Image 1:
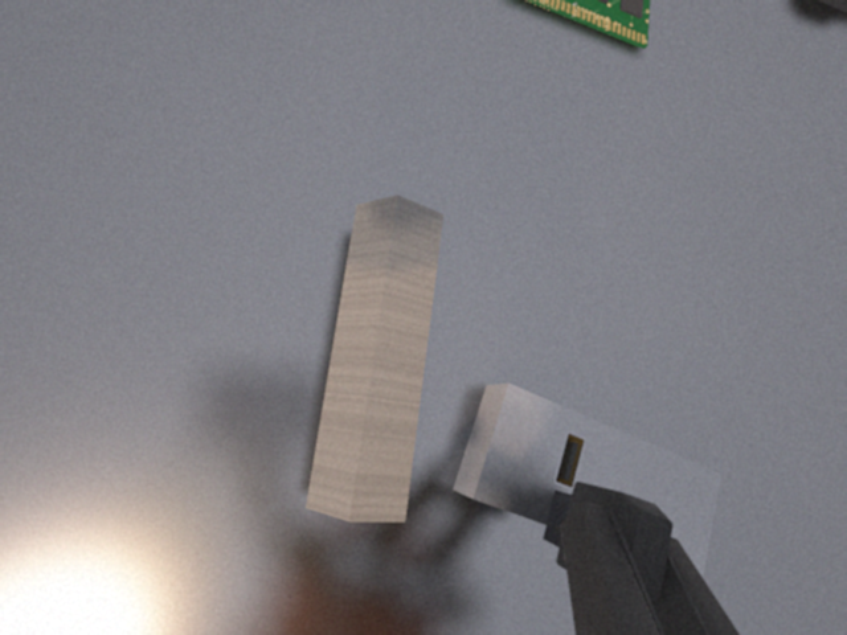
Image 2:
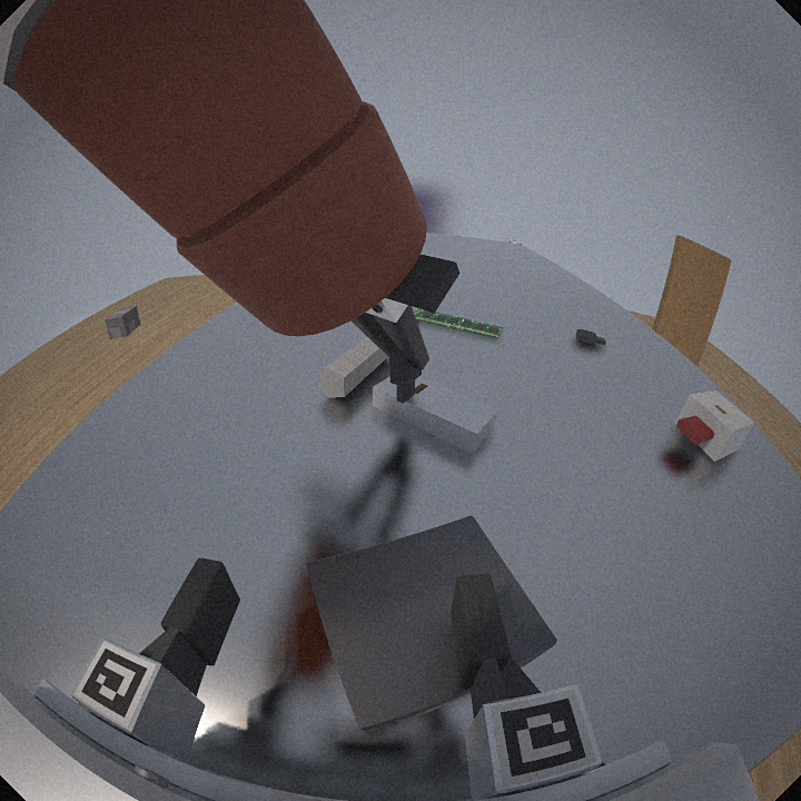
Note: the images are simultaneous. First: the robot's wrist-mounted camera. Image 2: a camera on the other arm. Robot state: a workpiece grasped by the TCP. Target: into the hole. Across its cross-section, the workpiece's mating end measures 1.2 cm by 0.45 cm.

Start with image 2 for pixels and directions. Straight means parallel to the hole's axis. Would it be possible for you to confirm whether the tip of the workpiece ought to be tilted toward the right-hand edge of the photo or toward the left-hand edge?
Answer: It ought to be tilted toward the left-hand edge.
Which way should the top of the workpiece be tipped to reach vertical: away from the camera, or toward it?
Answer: toward
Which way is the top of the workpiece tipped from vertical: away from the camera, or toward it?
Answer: away
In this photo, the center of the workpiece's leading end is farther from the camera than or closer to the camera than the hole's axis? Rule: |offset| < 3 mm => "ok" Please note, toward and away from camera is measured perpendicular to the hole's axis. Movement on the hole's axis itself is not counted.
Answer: Closer
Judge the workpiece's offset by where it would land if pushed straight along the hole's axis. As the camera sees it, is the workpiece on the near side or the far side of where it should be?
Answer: the near side
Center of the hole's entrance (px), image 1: (570, 460)
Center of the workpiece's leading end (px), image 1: (556, 516)
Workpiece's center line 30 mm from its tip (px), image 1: (634, 548)
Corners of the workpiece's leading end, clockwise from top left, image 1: (554, 489), (570, 494), (558, 544), (542, 539)
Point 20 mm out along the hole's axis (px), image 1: (623, 469)
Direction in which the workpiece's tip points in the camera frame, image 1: [-0.23, 0.19, 0.96]
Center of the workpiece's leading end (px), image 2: (406, 397)
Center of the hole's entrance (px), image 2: (419, 388)
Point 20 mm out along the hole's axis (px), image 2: (422, 358)
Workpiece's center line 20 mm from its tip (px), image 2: (406, 365)
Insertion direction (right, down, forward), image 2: [-0.05, 0.83, 0.55]
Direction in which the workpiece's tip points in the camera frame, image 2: [0.00, 0.85, 0.52]
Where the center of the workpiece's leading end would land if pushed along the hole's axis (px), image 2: (406, 398)
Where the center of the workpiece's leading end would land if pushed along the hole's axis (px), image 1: (555, 516)
